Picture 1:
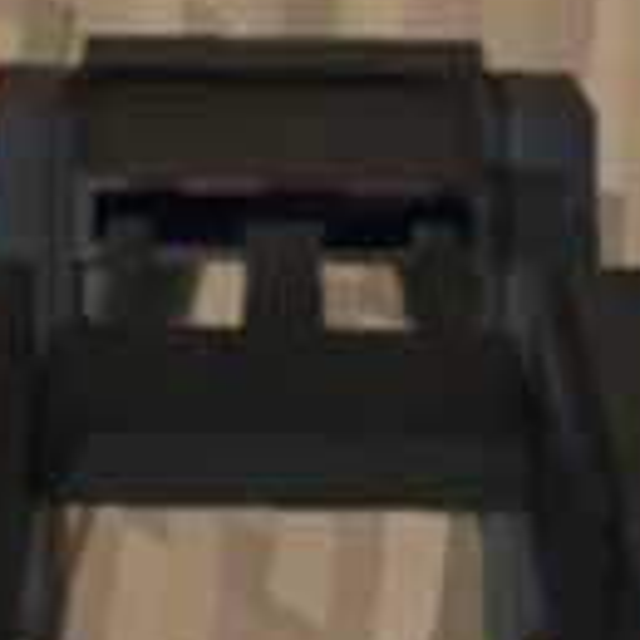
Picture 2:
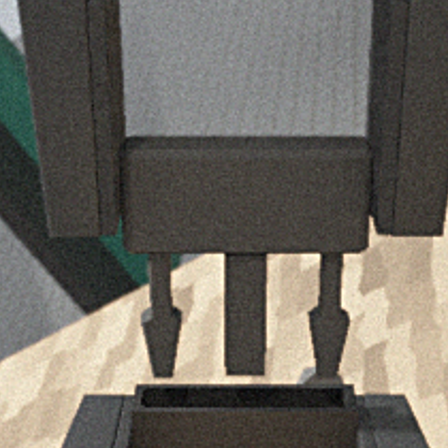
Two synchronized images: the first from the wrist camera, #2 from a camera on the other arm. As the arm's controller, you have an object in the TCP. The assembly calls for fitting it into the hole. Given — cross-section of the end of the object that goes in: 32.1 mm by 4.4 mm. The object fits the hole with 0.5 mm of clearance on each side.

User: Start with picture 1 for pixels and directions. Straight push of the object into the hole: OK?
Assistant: Yes. It's lined up and straight, so slide it straight in.
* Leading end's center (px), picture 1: (282, 245)
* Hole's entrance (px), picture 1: (282, 221)
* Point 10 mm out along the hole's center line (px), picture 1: (282, 270)
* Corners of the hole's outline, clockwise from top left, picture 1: (90, 189), (475, 195), (473, 253), (90, 247)
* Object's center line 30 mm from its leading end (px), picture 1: (283, 414)
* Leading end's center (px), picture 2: (245, 371)
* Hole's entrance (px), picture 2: (244, 397)
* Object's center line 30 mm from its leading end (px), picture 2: (245, 196)
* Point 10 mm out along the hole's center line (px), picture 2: (245, 344)
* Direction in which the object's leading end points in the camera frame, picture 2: [0.00, 0.88, 0.47]
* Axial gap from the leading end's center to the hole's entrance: 5.0 mm
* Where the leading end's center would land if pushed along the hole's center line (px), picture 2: (244, 397)
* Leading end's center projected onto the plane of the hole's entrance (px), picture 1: (282, 221)
